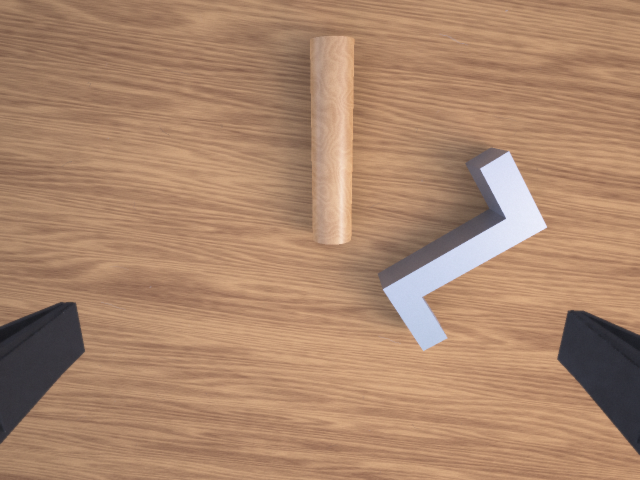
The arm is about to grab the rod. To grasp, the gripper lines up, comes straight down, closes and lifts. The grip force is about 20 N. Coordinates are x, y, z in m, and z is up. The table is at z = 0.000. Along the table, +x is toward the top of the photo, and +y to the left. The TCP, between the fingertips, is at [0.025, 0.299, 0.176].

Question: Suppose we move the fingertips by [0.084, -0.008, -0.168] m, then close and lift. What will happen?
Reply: It's held firmly, and lifts cleanly.

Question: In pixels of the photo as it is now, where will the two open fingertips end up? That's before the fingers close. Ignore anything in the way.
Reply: [240, 40] and [433, 43]
